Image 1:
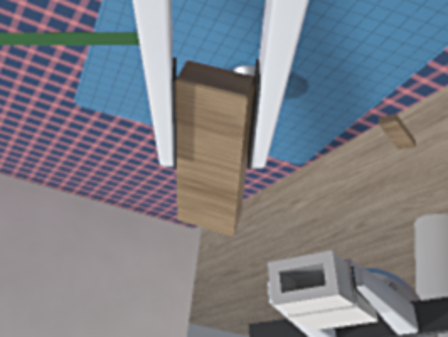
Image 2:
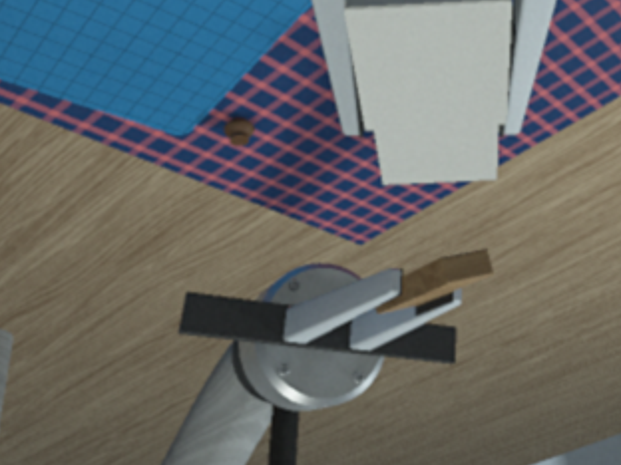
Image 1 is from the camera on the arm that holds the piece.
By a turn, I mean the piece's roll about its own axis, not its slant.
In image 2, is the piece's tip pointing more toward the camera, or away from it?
toward
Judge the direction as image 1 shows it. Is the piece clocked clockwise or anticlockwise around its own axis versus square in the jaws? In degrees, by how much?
18° clockwise
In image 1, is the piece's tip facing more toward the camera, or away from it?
away
